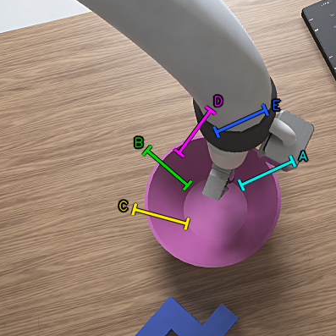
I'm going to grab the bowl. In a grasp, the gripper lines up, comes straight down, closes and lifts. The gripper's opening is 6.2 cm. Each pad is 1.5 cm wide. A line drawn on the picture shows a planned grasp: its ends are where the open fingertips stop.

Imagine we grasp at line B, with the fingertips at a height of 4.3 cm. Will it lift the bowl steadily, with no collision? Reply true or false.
false
